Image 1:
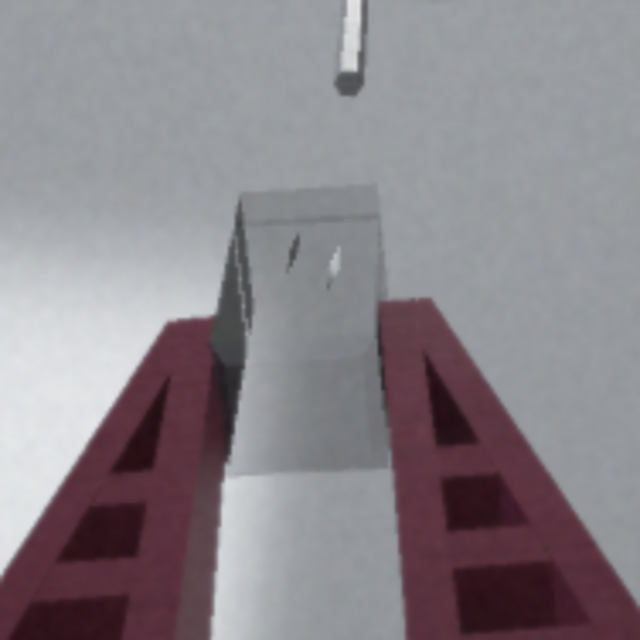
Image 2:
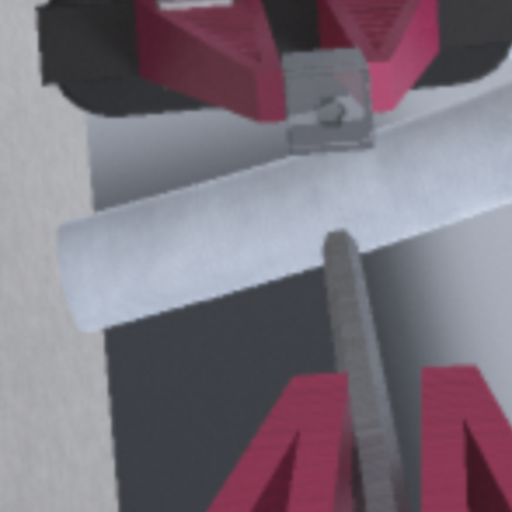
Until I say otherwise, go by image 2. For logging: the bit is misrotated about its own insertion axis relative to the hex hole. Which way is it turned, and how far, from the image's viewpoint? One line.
counterclockwise 7 degrees
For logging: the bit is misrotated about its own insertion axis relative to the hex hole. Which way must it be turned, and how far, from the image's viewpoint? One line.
clockwise 7 degrees
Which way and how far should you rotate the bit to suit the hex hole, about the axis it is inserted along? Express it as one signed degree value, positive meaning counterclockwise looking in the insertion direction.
-7°
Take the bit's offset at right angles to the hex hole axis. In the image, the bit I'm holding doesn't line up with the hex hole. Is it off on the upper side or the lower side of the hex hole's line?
lower
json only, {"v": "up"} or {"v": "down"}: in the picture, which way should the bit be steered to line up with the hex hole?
{"v": "up"}
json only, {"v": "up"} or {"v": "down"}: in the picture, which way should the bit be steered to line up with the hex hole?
{"v": "up"}
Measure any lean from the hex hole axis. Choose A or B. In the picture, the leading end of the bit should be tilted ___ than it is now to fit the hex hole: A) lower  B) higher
A
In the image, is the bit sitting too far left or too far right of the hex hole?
Left
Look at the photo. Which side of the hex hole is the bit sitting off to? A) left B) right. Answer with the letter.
A
